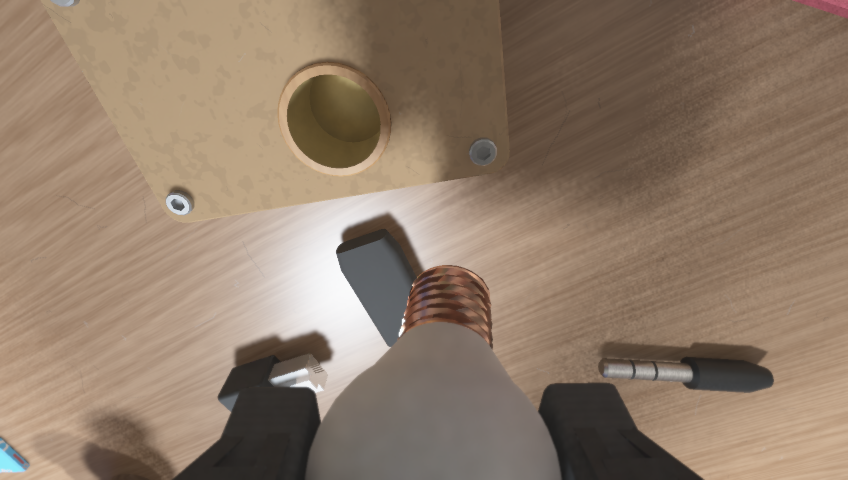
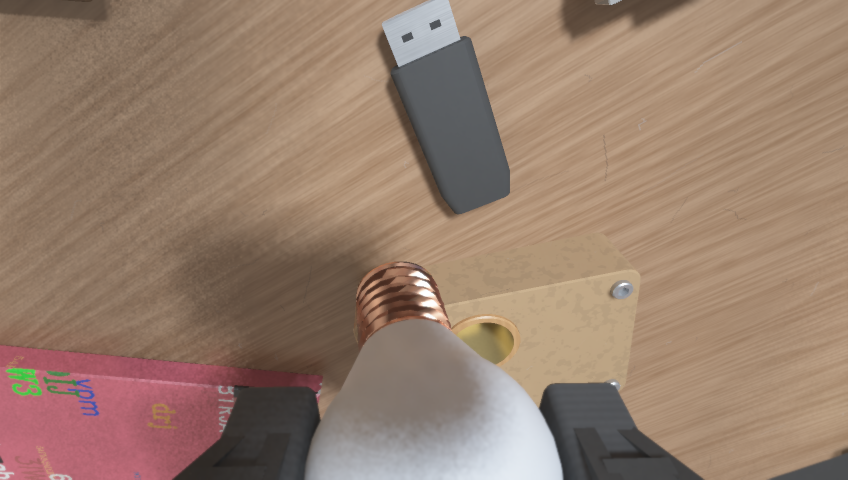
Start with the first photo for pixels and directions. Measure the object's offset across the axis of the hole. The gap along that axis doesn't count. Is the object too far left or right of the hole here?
right

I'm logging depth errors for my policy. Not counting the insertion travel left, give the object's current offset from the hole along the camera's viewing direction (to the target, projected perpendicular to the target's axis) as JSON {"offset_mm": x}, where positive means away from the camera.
{"offset_mm": 26.9}

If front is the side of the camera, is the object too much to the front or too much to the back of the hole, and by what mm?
Too much to the back, 26.9 mm.

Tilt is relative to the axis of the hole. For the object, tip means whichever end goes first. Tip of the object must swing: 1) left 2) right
1
